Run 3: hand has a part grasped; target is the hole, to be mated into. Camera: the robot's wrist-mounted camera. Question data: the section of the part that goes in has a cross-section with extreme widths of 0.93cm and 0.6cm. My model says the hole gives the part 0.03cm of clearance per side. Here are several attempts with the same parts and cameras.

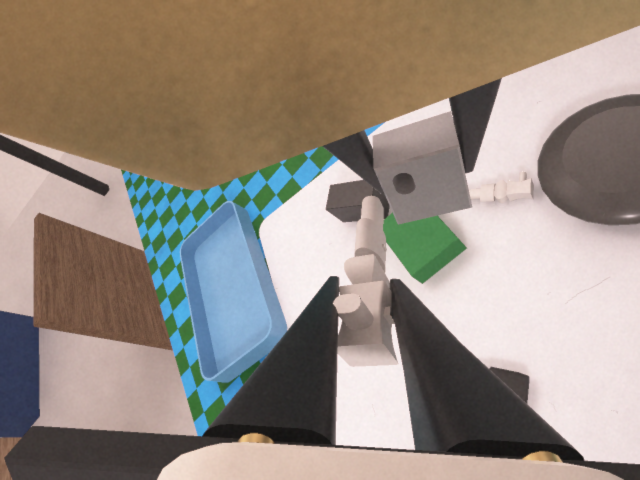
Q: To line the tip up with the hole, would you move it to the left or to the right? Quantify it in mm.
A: right, 10.6 mm
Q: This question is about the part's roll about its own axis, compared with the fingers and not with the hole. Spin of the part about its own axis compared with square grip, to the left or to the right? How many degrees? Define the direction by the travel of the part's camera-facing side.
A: left, 24°
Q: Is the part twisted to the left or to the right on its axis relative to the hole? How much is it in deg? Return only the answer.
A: left, 1°
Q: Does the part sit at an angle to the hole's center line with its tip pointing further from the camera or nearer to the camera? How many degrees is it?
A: nearer, 1°

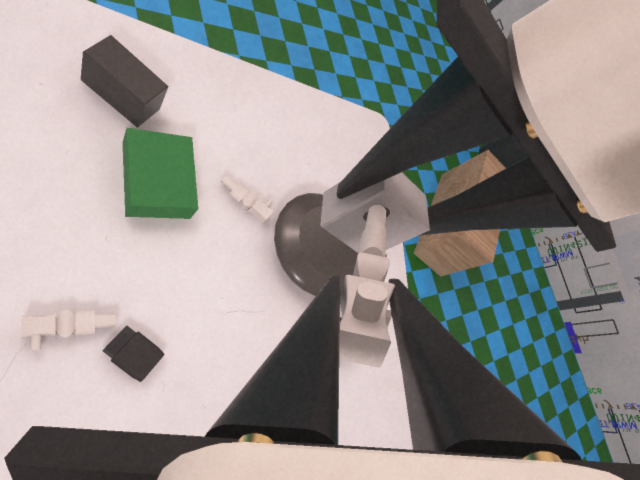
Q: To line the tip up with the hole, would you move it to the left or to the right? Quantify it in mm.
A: left, 0.1 mm
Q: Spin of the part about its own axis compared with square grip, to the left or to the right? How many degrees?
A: right, 6°
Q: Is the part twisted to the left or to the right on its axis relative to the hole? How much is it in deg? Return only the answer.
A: left, 41°
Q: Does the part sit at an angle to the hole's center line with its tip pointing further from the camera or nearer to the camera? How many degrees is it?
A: further, 8°

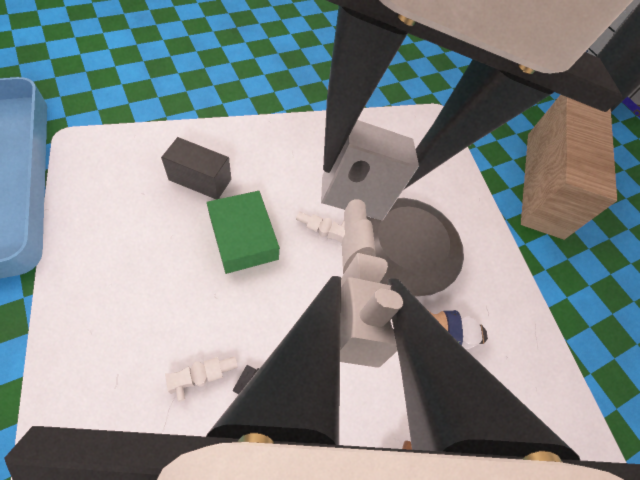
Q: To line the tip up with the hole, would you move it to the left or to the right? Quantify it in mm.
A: right, 2.0 mm
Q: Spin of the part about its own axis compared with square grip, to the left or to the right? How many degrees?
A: right, 19°
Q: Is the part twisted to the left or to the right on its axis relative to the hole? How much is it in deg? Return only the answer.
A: 0°
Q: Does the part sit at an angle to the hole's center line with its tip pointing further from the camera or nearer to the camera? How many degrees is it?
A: nearer, 1°

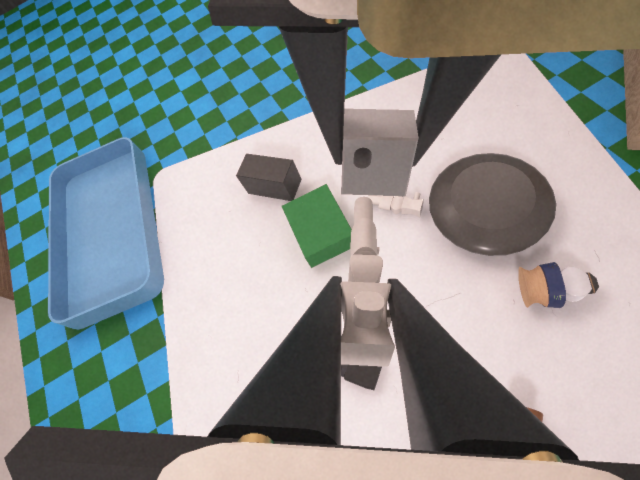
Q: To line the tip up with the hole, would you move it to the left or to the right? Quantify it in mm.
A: 0.0 mm
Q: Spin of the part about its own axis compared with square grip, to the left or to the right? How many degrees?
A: 0°
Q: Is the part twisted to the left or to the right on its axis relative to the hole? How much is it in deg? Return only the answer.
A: 0°
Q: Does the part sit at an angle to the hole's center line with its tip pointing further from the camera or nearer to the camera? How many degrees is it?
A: 0°

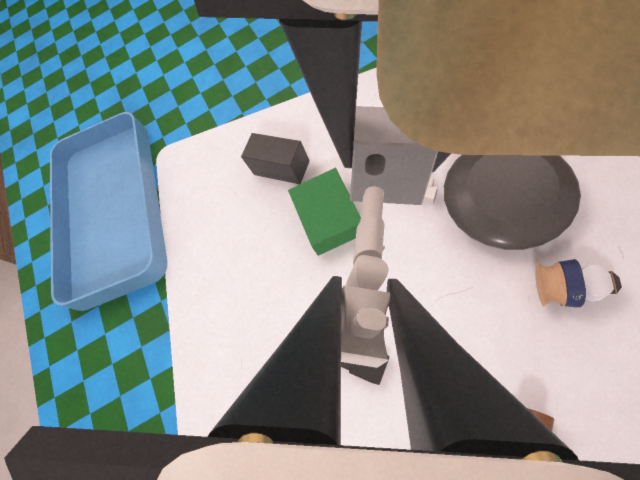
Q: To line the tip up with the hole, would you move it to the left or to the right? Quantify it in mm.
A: right, 0.4 mm
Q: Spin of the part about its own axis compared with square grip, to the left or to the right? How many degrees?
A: right, 7°
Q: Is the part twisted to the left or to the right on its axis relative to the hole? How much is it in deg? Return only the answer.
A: right, 7°
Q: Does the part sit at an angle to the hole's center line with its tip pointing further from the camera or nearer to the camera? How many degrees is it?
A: nearer, 7°

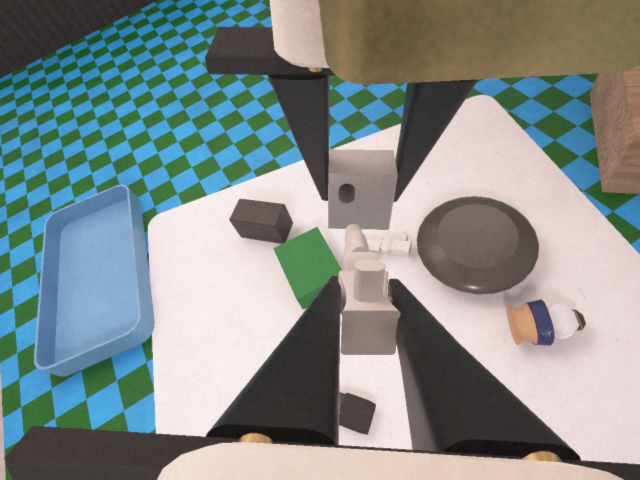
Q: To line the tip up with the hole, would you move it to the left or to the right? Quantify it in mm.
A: left, 2.0 mm
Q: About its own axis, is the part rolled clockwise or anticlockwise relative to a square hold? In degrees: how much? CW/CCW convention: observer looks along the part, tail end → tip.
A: 0°
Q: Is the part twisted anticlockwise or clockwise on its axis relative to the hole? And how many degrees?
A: 0°
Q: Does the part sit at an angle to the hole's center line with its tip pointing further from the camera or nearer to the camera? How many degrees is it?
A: further, 17°

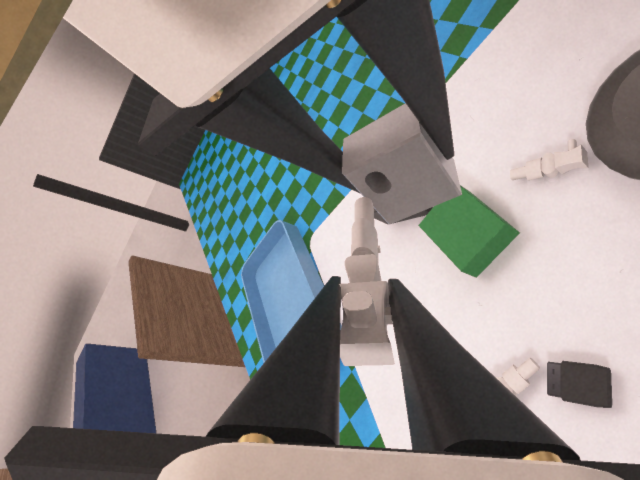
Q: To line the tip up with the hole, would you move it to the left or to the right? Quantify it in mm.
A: right, 4.7 mm
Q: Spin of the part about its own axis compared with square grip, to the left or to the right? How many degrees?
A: left, 12°
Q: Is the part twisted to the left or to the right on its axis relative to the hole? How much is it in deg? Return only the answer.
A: right, 25°
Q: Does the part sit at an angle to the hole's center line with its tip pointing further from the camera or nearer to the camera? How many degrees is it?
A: 0°

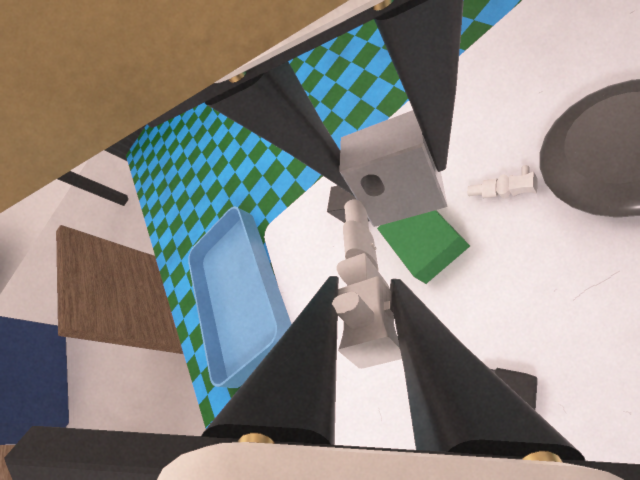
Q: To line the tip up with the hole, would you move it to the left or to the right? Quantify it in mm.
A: right, 5.7 mm
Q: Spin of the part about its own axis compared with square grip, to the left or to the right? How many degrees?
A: left, 28°
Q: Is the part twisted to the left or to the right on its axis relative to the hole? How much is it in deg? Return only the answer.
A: left, 2°
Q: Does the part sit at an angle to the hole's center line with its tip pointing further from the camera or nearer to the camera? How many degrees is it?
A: further, 2°
